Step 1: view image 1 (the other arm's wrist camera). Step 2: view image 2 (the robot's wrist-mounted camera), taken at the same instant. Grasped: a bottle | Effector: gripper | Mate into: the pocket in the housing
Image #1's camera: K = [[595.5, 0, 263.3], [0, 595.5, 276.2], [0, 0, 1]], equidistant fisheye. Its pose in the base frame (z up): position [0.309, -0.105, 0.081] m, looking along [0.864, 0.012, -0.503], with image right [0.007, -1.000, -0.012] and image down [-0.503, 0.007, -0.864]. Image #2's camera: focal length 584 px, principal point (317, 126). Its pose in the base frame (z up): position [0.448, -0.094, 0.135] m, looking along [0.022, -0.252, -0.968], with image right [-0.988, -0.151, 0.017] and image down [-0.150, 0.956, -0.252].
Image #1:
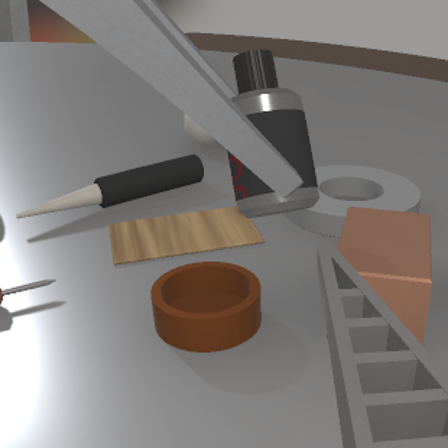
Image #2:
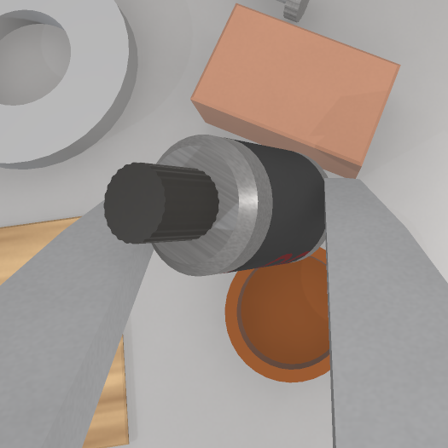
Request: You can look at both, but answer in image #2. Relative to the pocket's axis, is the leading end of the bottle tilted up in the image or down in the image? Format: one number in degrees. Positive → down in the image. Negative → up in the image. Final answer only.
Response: -5
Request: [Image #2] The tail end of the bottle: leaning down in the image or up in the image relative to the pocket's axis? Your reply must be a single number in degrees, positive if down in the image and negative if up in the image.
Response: 5
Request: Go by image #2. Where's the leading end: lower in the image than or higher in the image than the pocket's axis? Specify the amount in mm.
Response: higher, 21.1 mm
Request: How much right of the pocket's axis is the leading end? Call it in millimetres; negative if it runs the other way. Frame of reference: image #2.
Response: -0.4
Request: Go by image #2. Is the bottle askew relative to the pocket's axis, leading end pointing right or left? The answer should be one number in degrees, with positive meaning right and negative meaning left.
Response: 27
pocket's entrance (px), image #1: (205, 288)
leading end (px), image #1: (280, 212)
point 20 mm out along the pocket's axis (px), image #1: (201, 223)
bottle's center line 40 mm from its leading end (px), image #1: (254, 69)
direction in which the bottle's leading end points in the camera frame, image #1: [0.17, 0.98, 0.07]
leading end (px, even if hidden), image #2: (289, 206)
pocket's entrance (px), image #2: (292, 309)
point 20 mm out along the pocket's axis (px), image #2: (290, 315)
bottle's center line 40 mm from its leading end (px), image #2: (152, 203)
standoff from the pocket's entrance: 21.3 mm
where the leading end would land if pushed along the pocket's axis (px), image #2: (292, 216)
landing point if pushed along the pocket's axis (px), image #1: (280, 281)
